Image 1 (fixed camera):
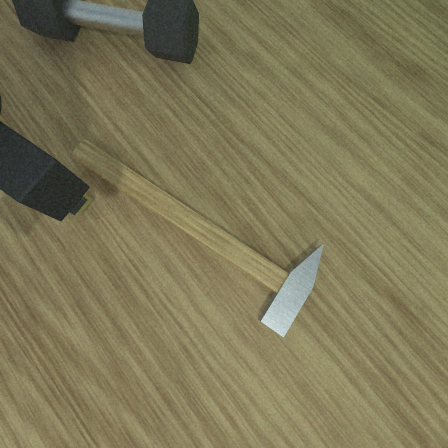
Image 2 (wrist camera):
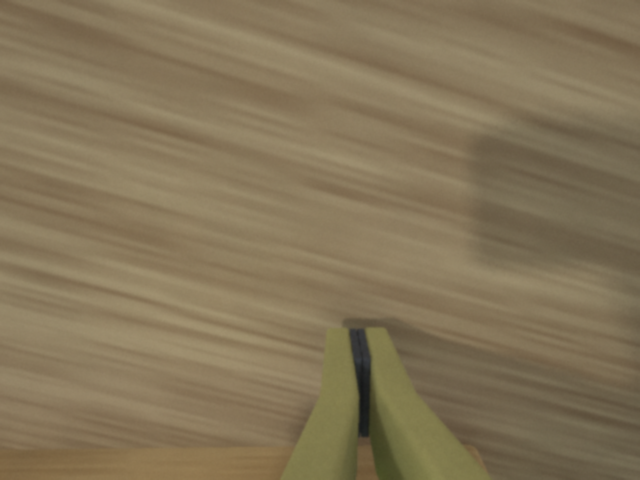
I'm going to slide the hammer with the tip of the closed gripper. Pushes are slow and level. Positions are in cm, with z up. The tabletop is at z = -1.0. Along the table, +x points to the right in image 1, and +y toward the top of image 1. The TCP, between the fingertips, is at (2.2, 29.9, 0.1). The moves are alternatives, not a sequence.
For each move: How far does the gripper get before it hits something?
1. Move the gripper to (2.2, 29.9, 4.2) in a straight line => All the way
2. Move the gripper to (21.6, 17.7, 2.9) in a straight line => All the way
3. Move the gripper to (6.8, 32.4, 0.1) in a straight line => About 2.9 cm
